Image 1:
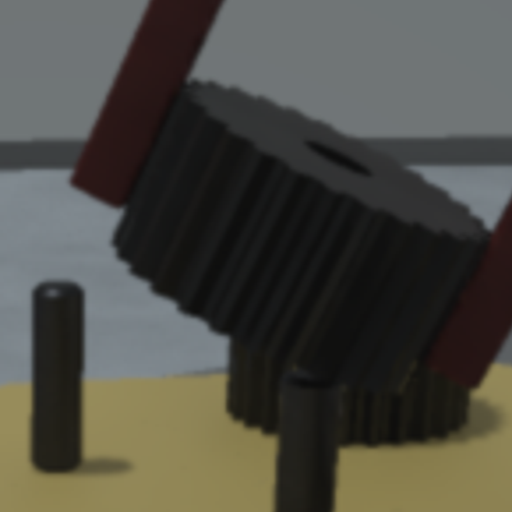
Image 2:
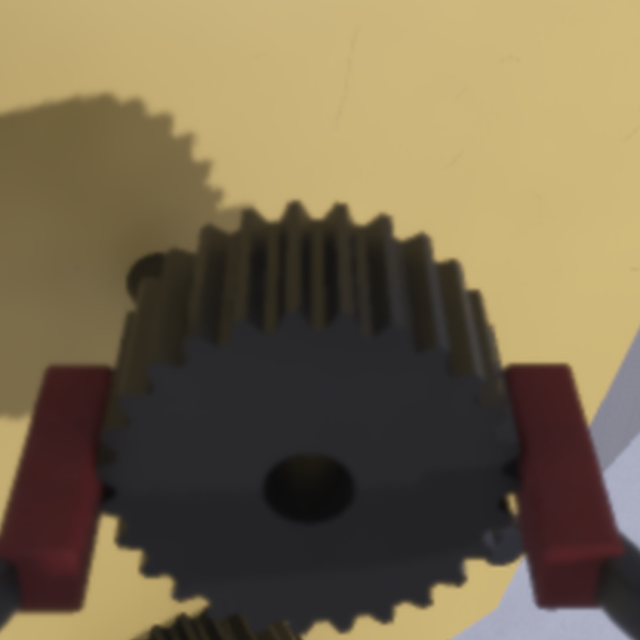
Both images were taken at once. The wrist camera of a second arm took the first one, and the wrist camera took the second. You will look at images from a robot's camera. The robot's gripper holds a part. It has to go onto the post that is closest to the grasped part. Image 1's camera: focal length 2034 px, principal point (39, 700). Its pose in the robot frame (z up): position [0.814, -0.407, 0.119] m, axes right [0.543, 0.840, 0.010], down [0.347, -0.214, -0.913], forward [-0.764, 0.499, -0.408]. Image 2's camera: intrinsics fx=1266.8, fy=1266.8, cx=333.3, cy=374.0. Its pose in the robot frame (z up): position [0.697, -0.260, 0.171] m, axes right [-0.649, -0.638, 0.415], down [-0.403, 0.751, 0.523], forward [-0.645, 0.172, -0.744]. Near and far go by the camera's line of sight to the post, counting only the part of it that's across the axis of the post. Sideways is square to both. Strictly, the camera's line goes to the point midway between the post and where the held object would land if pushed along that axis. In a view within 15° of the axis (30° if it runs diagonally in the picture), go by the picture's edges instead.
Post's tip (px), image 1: (312, 372)
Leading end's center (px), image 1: (261, 309)
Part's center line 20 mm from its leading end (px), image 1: (329, 175)
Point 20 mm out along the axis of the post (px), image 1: (322, 230)
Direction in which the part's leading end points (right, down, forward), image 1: [-0.40, 0.80, 0.44]
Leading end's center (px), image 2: (308, 367)
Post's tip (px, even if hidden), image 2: (228, 390)
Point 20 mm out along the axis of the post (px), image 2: (288, 481)
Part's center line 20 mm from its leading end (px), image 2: (309, 474)
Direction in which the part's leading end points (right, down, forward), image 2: [-0.02, -0.59, 0.81]
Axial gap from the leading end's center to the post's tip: 10.5 mm
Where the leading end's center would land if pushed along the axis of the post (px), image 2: (275, 324)
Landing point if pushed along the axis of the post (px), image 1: (257, 384)

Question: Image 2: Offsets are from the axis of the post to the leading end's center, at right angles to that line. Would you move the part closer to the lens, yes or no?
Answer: No

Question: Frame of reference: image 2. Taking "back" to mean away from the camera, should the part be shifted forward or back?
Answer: back

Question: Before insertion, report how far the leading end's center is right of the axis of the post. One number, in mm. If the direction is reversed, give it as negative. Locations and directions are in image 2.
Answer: 9.9

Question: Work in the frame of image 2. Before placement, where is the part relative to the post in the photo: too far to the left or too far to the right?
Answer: It's too far to the right.
